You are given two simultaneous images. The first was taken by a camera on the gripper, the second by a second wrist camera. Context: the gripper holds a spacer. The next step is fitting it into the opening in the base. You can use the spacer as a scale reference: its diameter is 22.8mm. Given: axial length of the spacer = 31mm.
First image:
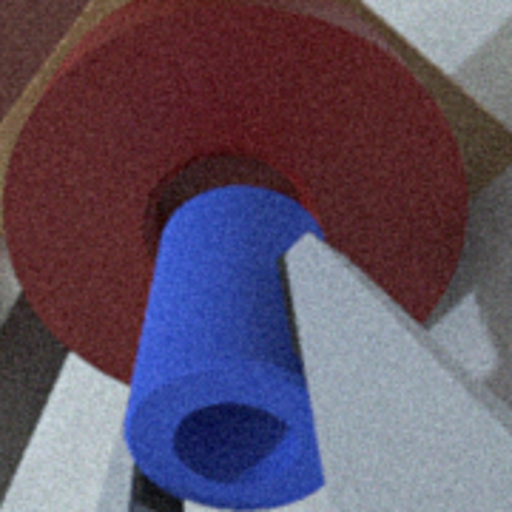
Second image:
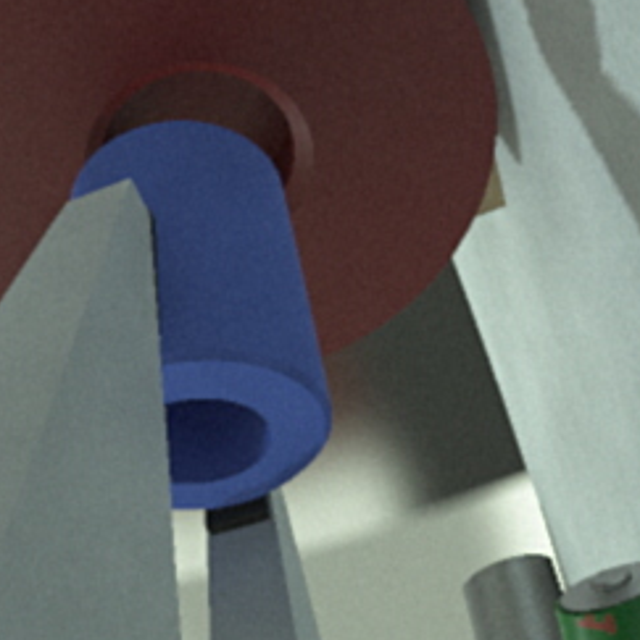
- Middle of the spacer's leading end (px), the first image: [242, 256]
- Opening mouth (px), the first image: [230, 229]
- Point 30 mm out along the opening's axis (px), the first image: [237, 360]
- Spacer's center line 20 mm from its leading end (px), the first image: [237, 365]
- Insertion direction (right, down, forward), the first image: [0.02, -0.43, 0.90]
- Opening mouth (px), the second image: [199, 166]
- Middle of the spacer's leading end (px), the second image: [177, 208]
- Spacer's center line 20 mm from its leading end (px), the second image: [188, 349]
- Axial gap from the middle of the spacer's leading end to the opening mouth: 14 mm
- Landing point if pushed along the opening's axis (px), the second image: [175, 145]
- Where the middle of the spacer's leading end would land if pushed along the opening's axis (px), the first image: [238, 207]
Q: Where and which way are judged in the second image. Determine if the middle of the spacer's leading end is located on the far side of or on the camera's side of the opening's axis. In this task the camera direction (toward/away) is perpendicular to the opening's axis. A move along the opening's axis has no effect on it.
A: Camera's side
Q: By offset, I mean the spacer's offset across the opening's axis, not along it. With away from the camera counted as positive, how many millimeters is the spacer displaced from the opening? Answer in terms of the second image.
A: -3 mm
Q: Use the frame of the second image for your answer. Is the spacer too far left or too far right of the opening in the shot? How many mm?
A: Left, 3 mm
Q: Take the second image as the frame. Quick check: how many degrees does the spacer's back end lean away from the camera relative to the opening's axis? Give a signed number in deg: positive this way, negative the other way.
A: 5.8
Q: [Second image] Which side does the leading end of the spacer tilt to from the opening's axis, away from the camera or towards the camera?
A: Towards
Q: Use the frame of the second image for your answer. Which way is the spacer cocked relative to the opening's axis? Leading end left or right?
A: Left
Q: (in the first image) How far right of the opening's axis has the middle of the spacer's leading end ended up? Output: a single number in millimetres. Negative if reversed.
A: 2
